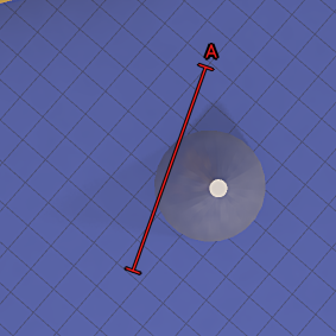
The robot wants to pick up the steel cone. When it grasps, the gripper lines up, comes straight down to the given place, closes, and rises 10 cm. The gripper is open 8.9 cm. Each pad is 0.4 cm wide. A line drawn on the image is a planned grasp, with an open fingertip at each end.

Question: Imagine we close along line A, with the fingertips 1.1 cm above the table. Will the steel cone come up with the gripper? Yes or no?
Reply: No
